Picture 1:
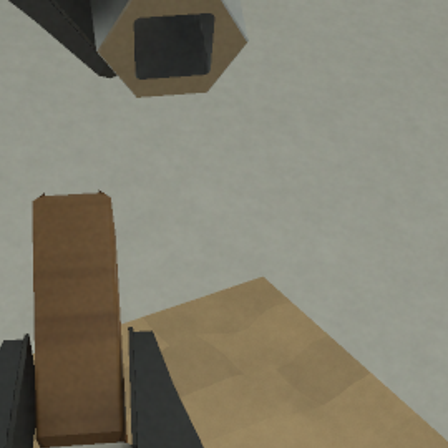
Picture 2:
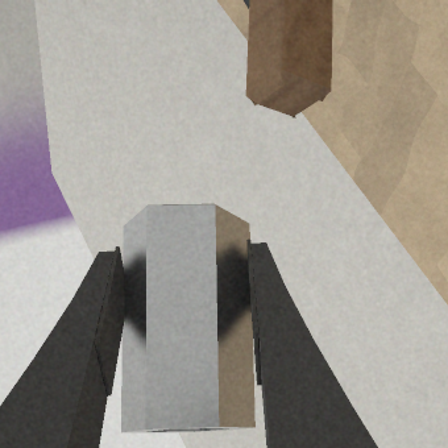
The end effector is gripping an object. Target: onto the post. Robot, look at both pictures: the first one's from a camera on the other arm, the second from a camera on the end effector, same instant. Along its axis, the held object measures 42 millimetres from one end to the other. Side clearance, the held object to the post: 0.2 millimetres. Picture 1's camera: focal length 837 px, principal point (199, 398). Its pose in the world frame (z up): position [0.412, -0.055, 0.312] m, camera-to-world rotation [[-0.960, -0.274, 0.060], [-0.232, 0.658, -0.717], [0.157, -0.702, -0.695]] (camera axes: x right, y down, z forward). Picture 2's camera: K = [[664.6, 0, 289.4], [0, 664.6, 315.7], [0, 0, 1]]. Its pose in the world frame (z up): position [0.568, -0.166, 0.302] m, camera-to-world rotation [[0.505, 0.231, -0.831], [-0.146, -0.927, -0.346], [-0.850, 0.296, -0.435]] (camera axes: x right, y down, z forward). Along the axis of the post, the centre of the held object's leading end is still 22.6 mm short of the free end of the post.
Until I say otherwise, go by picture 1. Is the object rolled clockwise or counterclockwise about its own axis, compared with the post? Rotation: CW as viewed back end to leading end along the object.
Counterclockwise
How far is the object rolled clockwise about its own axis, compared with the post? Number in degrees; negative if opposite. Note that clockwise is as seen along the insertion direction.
-1.7
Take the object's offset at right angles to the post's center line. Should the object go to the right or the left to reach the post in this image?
The left
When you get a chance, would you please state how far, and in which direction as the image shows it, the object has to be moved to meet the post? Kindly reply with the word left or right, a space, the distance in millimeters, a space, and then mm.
left 18.2 mm
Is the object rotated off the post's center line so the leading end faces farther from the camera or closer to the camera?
Closer
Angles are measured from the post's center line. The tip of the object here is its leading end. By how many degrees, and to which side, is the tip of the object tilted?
3.3° to the right
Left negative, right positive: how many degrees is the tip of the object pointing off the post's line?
3.3°
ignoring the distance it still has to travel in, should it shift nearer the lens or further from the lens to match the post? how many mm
further from the lens, 11.9 mm
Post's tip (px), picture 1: (75, 209)
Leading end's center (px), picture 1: (173, 47)
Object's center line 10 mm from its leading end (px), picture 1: (166, 4)
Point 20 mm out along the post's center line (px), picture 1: (71, 113)
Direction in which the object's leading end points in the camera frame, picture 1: [0.14, 0.91, -0.39]
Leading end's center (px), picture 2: (186, 223)
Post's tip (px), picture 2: (287, 102)
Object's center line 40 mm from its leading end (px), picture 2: (188, 422)
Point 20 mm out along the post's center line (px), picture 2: (285, 199)
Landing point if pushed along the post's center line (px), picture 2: (192, 119)
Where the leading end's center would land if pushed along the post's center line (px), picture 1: (184, 160)
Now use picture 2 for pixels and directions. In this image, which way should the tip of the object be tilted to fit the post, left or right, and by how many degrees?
Right, 3.5 degrees
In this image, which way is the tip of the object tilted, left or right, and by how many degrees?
Left, 3.5 degrees
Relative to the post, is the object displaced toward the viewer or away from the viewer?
Away from the viewer
